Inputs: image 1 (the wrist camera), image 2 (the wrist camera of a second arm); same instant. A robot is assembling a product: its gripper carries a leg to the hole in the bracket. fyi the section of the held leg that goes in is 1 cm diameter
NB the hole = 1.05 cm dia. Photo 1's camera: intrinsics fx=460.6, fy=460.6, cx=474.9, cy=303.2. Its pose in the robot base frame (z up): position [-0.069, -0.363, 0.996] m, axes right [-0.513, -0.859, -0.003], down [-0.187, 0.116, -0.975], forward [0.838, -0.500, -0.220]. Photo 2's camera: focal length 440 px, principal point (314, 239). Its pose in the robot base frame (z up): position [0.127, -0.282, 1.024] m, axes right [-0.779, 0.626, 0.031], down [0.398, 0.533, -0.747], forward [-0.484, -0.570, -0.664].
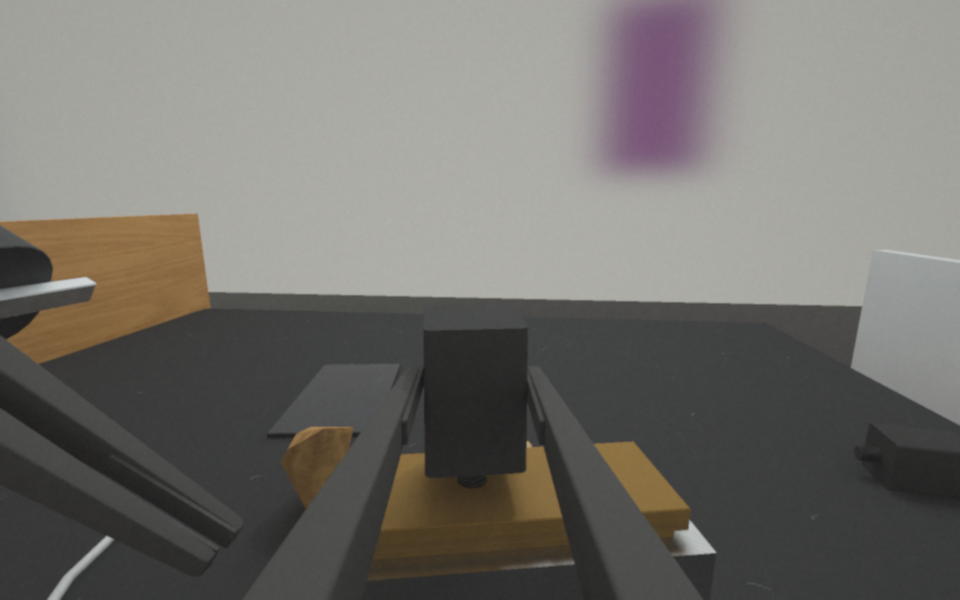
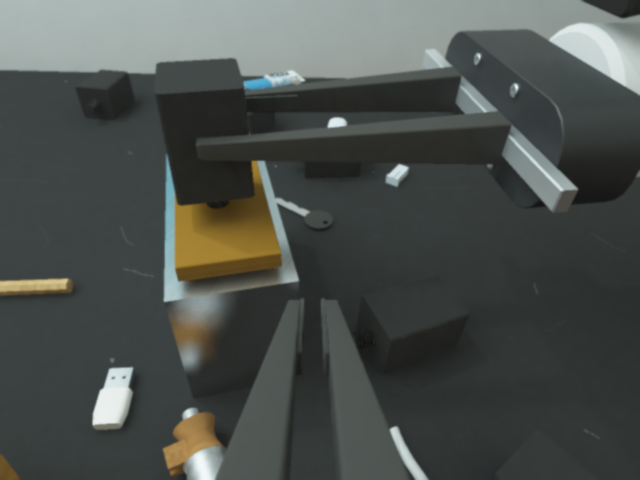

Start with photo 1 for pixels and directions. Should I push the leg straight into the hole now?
Yes. It's lined up and straight, so push it straight in.
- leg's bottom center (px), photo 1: (472, 478)
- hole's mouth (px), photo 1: (472, 479)
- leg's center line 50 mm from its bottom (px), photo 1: (472, 342)
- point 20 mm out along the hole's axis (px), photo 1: (471, 427)
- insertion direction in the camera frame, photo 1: [0.00, 0.98, 0.22]
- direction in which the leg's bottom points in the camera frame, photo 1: [0.00, 0.98, 0.21]
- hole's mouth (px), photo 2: (217, 201)
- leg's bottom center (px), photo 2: (217, 201)
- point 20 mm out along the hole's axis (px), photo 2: (212, 164)
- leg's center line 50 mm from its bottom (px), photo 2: (201, 97)
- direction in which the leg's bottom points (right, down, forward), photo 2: [-0.02, 0.75, 0.66]
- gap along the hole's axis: 0.2 mm
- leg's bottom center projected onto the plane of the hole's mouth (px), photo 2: (217, 201)
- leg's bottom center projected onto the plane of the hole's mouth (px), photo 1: (472, 479)
